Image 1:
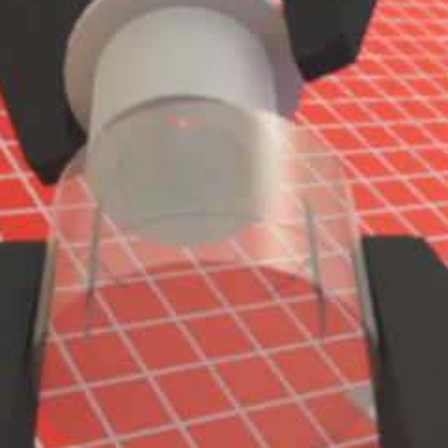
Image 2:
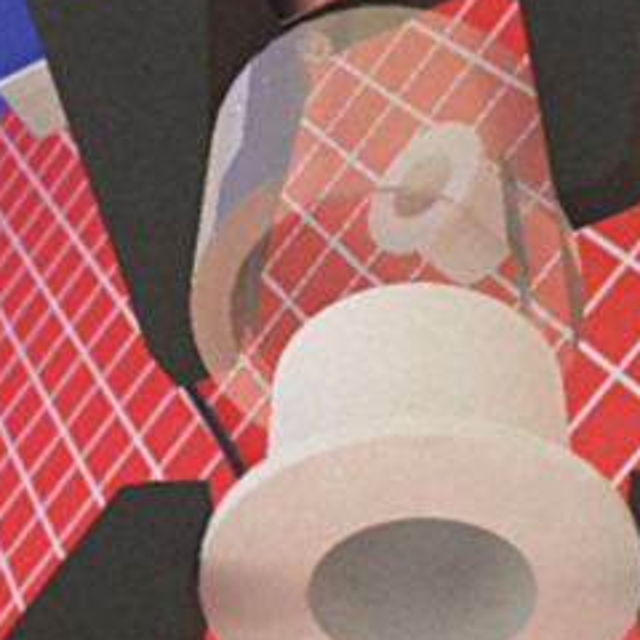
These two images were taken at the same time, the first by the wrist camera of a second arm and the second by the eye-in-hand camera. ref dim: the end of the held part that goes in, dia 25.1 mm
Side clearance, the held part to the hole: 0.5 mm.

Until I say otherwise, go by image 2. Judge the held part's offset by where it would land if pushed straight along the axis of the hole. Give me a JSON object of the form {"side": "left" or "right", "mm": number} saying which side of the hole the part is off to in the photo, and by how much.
{"side": "right", "mm": 3}
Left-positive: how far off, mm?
-3 mm
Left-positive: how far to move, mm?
3 mm
